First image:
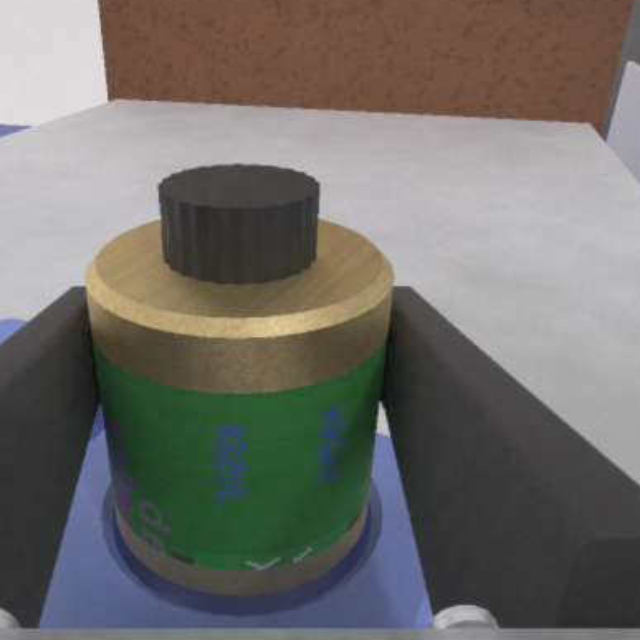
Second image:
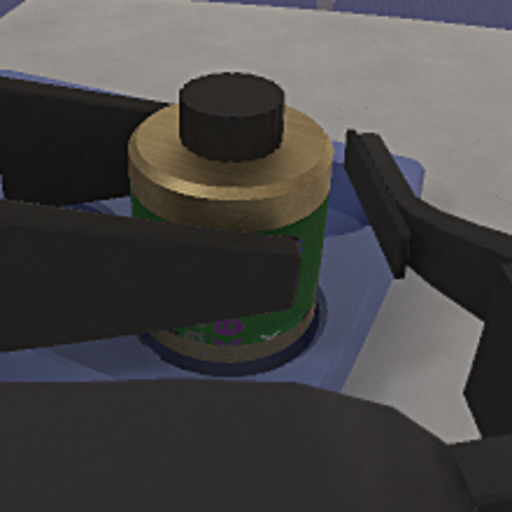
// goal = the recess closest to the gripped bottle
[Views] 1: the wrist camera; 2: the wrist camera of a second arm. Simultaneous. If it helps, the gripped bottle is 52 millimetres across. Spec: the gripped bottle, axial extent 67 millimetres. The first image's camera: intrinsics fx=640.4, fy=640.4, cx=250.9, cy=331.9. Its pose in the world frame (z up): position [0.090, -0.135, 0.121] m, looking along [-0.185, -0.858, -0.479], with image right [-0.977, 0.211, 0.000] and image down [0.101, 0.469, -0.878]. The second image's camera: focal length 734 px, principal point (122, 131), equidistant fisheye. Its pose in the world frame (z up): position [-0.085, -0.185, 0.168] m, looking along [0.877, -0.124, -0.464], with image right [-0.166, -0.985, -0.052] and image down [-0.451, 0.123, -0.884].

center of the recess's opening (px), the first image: (242, 497)
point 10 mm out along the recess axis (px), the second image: (228, 278)
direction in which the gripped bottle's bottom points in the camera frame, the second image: [0.05, 0.88, 0.47]
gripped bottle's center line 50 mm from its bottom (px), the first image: (240, 281)
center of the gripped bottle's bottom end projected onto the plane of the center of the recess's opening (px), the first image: (241, 499)
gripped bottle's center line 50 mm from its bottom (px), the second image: (230, 154)
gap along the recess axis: 0.2 mm
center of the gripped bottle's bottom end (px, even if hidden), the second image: (225, 303)
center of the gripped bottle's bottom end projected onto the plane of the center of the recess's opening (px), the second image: (225, 304)
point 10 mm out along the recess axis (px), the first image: (241, 460)
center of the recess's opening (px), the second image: (227, 304)
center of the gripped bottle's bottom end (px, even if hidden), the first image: (241, 499)
